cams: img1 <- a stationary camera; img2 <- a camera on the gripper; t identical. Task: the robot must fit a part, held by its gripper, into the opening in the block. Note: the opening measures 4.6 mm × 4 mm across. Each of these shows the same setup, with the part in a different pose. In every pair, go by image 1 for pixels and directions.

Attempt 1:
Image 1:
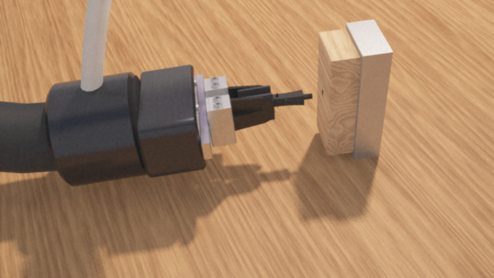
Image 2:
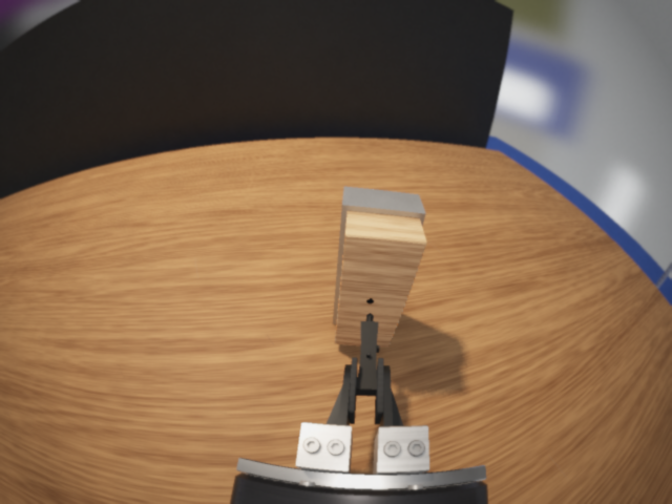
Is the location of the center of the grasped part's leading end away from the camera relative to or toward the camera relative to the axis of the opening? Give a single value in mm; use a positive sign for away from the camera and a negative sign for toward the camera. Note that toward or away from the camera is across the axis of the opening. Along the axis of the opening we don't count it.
1
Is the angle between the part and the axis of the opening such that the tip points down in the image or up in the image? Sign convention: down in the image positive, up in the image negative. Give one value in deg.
2
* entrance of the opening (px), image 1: (322, 92)
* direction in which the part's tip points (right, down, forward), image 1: [0.99, -0.11, 0.04]

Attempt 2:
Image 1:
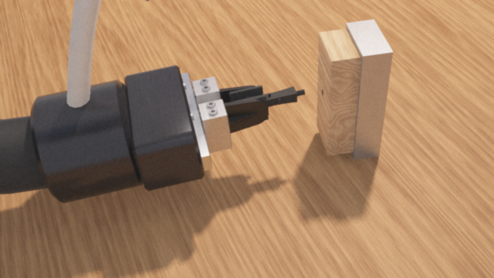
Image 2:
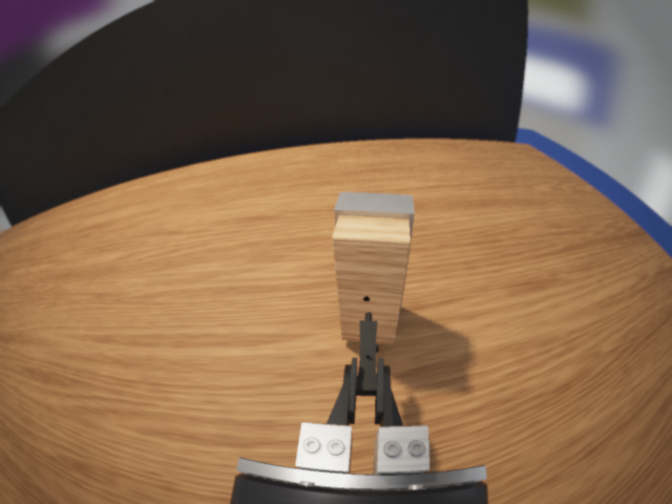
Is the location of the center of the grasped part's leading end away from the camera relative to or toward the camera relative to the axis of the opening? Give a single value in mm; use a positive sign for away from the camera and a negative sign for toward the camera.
-5
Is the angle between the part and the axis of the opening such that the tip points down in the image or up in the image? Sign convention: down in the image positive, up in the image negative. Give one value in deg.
-4
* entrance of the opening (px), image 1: (322, 92)
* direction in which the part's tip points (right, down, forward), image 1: [0.97, -0.22, 0.10]
